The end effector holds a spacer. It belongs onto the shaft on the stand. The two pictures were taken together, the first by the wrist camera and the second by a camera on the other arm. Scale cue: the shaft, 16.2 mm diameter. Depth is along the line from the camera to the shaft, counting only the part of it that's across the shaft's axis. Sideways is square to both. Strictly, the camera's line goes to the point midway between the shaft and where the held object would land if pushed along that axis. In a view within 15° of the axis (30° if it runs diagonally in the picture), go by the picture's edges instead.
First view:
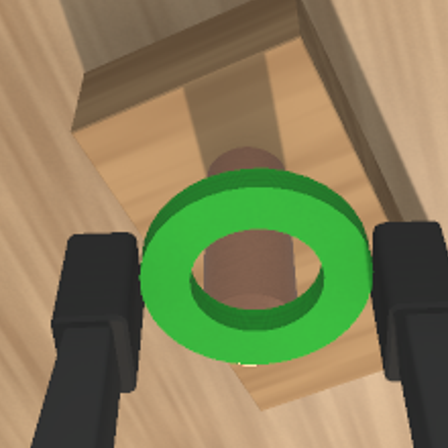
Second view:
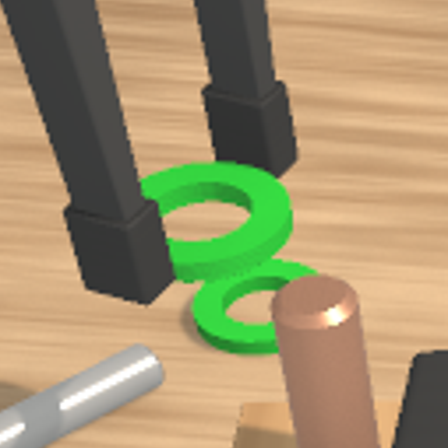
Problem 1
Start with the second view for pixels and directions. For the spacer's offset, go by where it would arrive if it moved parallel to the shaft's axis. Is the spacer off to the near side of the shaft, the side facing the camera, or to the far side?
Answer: far
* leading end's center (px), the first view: x=256, y=261
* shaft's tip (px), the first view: x=251, y=339
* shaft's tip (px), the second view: x=312, y=294
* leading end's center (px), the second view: x=204, y=230
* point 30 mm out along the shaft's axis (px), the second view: x=290, y=164
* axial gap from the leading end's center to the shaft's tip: 7.6 mm
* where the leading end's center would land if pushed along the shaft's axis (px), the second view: x=211, y=262
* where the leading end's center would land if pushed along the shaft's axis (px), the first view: x=255, y=229
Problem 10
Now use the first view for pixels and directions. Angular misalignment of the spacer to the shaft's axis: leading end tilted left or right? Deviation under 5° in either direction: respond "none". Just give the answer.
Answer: none
